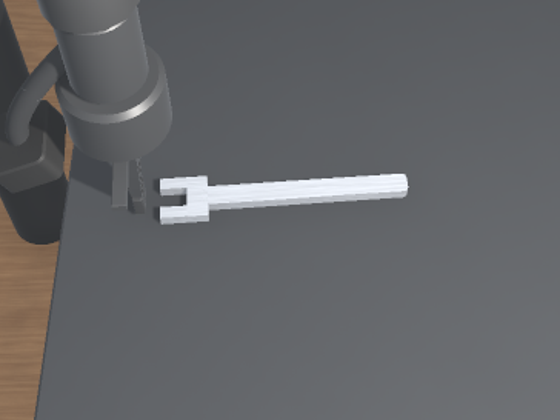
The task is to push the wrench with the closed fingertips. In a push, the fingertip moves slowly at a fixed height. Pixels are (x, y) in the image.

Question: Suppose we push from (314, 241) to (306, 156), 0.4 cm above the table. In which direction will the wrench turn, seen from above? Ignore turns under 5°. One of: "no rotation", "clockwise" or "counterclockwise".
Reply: counterclockwise
